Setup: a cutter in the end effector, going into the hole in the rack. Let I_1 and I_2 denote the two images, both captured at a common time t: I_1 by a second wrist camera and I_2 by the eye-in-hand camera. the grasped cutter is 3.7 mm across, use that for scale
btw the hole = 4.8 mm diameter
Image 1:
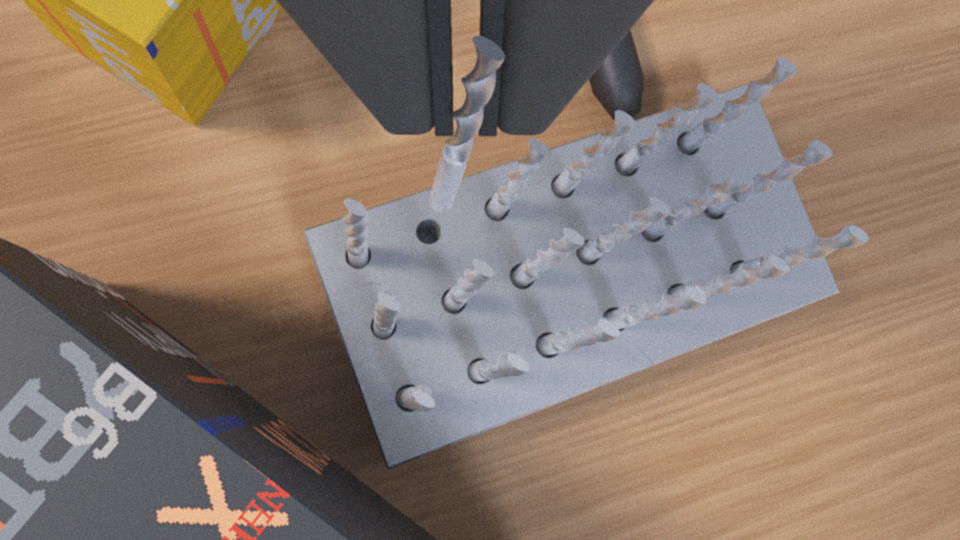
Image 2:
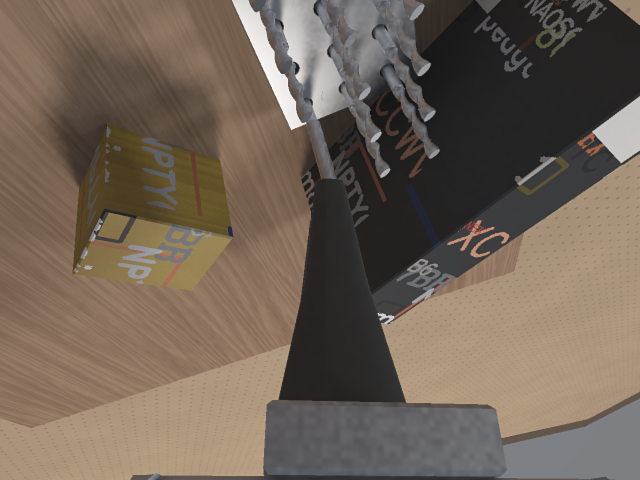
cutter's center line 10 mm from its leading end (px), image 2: (320, 149)
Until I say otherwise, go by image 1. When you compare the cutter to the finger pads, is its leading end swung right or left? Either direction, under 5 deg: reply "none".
left
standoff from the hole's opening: 26 mm
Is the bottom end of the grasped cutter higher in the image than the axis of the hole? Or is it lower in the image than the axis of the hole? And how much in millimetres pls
1 mm lower
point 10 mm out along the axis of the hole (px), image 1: (432, 220)
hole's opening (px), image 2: (291, 69)
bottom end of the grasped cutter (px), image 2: (313, 124)
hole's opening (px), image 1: (428, 231)
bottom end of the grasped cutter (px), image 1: (440, 202)
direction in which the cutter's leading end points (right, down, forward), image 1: [-0.14, 0.20, 0.97]
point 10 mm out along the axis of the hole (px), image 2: (298, 88)
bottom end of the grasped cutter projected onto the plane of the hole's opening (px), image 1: (428, 234)
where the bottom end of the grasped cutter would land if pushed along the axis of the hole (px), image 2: (293, 69)
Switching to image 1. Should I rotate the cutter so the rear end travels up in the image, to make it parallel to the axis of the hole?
no
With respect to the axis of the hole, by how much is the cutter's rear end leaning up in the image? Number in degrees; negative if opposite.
3
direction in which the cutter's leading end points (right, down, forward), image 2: [-0.19, -0.78, 0.59]
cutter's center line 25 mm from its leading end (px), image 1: (457, 147)
